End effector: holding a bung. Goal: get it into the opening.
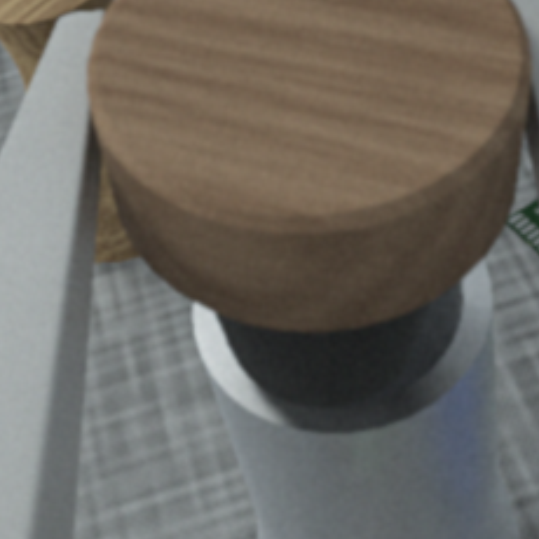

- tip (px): [322, 317]
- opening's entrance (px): [339, 296]
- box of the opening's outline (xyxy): [219, 200, 463, 406]
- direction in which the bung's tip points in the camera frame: [0.08, 0.69, 0.72]
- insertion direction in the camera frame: [0.17, 0.71, 0.68]
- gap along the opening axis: 2.4 mm
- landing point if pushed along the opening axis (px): [324, 329]
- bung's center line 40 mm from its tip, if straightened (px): [269, 69]

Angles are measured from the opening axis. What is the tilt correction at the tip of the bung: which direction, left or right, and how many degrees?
Right, 5°

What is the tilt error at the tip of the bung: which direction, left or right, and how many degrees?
Left, 5°

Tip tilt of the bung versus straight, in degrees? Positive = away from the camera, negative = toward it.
+3°

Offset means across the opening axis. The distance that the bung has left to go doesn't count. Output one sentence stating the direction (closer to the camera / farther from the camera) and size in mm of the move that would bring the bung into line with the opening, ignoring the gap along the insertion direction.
Move it 4.1 mm farther from the camera.

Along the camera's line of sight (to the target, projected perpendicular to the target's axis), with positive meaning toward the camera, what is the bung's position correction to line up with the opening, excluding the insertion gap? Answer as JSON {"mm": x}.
{"mm": -4.1}
